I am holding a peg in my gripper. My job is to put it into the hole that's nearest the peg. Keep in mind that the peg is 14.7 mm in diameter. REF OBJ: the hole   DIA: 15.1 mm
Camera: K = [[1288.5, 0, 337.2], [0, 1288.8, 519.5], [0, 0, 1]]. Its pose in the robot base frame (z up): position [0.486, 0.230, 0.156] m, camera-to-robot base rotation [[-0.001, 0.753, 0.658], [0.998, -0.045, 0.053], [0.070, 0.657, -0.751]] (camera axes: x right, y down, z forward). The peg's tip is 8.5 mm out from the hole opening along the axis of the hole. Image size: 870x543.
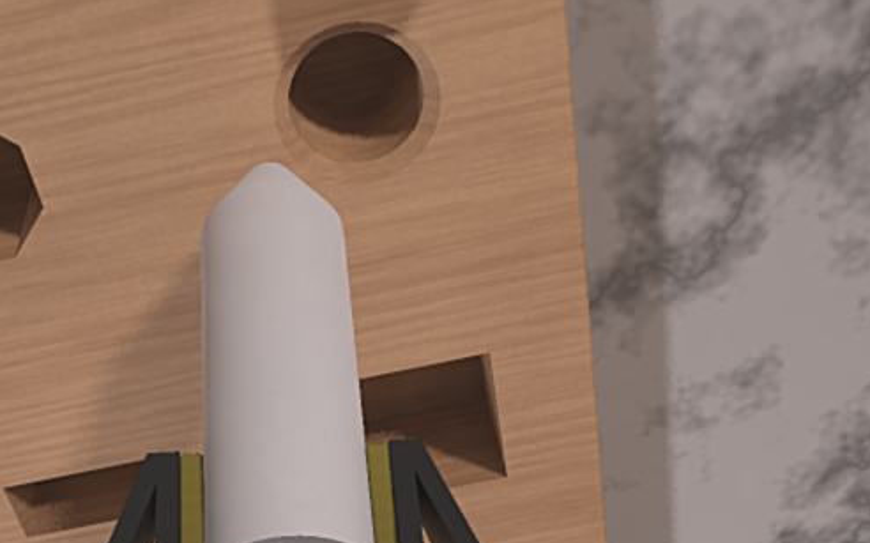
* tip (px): (269, 179)
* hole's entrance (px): (357, 106)
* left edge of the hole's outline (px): (289, 115)
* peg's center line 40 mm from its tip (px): (286, 487)
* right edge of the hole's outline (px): (425, 97)
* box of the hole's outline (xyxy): [289, 37, 425, 169]
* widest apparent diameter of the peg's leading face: 44 px
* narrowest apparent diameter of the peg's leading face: 34 px
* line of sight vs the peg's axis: 42°
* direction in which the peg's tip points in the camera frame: [-0.07, -0.83, 0.55]
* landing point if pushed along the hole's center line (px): (267, 144)
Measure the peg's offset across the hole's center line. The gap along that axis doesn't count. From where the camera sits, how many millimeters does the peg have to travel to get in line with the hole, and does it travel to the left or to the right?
10 mm, to the right
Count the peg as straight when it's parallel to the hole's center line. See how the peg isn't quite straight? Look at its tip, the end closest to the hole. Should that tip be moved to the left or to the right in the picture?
Left
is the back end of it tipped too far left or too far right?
left
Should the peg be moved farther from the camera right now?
No
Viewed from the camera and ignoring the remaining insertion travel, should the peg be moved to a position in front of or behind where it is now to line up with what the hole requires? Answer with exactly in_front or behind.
in_front
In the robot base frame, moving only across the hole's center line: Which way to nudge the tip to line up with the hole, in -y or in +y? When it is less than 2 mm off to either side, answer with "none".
+y
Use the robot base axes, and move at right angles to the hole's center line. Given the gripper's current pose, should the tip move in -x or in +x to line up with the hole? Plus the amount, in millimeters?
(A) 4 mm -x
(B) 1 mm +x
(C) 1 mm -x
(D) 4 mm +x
A
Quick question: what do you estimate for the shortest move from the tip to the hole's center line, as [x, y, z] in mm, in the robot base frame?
[-4.2, 10.1, 0.0]
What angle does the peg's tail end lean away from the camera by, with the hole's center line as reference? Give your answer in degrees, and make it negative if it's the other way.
+15
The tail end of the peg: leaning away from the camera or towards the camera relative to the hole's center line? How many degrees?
away, 15°
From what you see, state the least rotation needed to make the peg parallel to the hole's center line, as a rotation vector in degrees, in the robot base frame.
[0, -16, 0]
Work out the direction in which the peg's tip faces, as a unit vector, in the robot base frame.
[-0.27, 0.00, -0.96]
